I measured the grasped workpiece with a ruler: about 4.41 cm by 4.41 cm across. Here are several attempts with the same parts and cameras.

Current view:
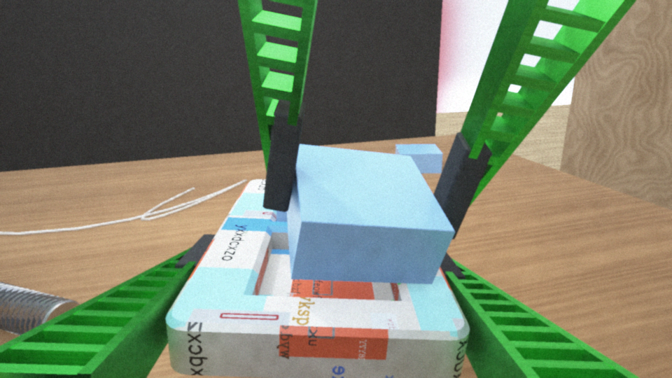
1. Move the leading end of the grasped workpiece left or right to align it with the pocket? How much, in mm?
left, 7.7 mm

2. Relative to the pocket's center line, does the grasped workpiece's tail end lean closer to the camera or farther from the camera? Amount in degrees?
closer, 13°

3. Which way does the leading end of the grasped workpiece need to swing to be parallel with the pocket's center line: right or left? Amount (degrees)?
right, 8°

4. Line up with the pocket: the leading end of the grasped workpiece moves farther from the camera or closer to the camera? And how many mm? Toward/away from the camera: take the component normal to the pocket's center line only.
closer, 0.7 mm

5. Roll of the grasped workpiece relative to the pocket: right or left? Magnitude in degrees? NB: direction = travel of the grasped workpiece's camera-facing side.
right, 9°
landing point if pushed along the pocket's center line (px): (350, 257)

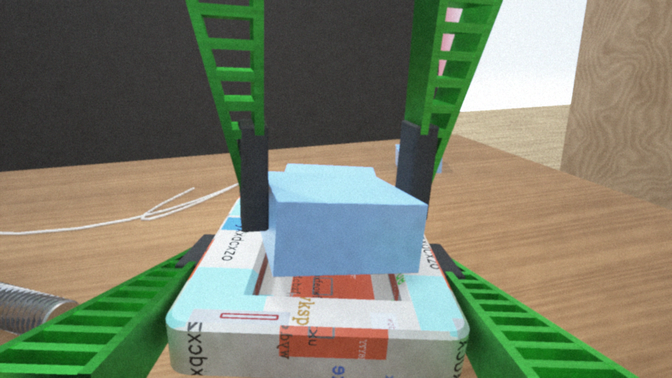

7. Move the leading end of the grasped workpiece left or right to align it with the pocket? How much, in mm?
left, 0.6 mm

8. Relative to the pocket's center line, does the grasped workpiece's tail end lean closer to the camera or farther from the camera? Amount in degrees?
farther, 7°

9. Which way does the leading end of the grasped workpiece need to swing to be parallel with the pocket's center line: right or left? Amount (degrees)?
right, 2°

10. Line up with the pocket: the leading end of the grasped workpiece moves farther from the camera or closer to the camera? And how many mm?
farther, 2.8 mm

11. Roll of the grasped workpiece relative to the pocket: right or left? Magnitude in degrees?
right, 14°
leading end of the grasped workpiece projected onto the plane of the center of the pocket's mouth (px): (329, 261)

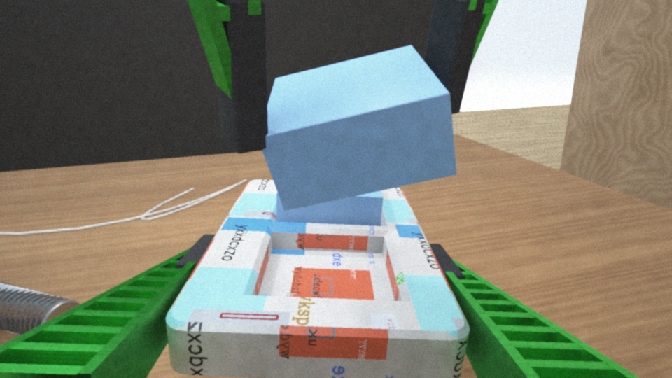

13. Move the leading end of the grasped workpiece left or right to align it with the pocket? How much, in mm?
left, 8.6 mm

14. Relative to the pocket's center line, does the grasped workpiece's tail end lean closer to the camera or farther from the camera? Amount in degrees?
closer, 14°

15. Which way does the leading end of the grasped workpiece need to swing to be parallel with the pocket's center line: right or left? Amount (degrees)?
left, 15°

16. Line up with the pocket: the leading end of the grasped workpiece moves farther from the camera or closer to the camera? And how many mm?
farther, 8.7 mm

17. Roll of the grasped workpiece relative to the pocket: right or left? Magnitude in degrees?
0°
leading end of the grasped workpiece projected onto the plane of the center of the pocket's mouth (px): (352, 271)

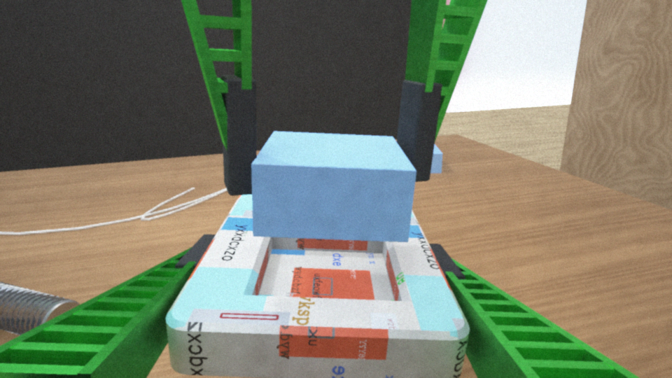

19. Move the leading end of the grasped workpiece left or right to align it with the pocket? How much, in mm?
left, 0.2 mm

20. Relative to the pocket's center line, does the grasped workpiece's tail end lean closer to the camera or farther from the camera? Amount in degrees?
0°

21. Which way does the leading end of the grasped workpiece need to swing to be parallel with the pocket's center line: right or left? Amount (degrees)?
0°

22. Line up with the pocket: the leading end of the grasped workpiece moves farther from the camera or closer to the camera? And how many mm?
farther, 0.4 mm

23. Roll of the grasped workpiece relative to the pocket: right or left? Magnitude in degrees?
0°
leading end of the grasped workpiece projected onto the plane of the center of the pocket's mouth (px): (328, 257)

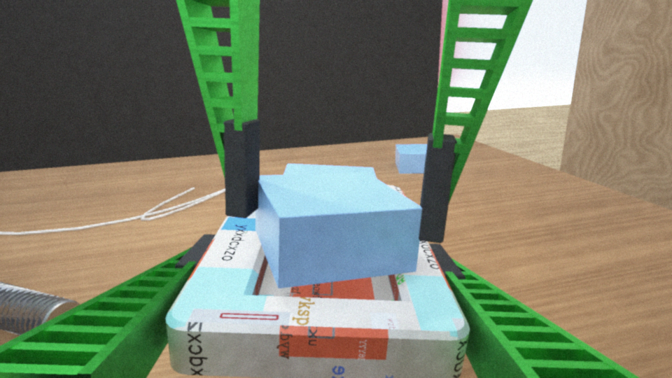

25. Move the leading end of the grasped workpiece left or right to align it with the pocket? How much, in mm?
0.0 mm

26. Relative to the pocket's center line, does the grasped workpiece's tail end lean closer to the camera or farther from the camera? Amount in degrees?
farther, 3°

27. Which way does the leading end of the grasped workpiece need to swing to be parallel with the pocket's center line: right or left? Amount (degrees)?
0°

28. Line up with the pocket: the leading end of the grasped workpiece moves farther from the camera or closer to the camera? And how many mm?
closer, 0.1 mm

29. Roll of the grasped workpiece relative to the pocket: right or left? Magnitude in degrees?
right, 18°
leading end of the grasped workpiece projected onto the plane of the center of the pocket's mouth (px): (328, 257)

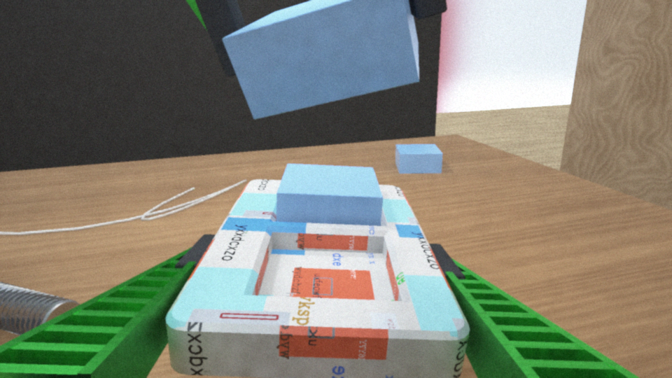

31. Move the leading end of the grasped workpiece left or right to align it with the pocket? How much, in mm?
left, 2.2 mm

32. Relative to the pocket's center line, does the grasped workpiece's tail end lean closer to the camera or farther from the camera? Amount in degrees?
closer, 10°

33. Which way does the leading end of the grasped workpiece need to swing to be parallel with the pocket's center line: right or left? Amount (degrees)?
left, 19°

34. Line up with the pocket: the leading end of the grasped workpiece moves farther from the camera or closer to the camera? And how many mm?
farther, 1.0 mm

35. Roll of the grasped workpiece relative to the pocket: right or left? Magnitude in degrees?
left, 11°
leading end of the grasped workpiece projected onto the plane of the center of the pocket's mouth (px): (334, 259)

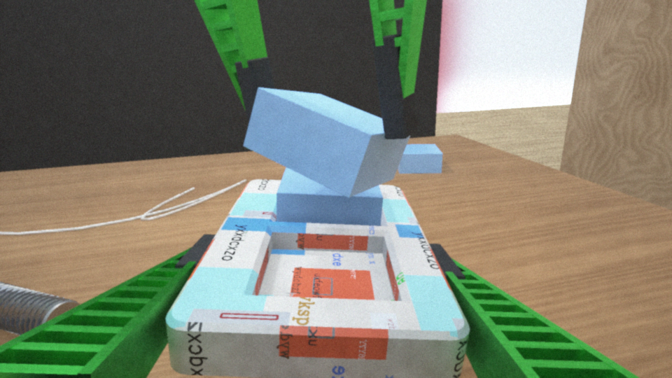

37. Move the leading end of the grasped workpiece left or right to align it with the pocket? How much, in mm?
right, 3.2 mm

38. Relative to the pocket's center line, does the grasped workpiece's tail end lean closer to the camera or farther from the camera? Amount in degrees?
0°

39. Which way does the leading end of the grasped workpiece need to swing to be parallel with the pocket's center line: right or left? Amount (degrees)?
right, 15°

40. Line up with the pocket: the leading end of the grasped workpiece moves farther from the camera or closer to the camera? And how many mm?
closer, 24.2 mm

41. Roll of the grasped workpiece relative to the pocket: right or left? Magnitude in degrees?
left, 28°
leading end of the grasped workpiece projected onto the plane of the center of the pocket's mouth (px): (321, 227)

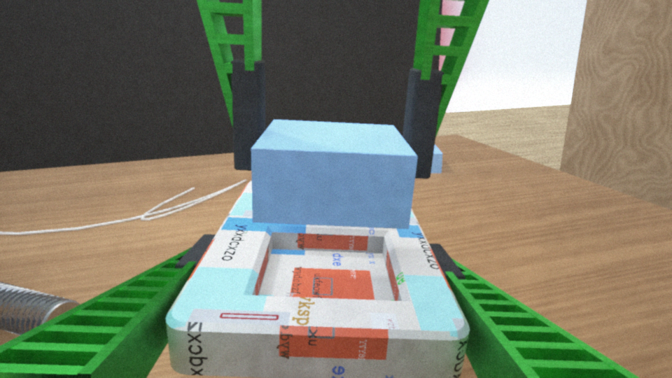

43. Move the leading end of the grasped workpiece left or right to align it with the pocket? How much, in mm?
0.0 mm

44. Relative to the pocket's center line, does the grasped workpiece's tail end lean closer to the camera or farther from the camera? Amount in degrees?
0°

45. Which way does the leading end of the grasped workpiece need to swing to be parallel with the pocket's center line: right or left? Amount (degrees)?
0°

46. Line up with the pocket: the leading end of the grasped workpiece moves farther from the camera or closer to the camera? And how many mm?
0.0 mm

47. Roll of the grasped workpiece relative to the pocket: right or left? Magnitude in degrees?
0°
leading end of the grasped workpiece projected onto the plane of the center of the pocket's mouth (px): (328, 257)
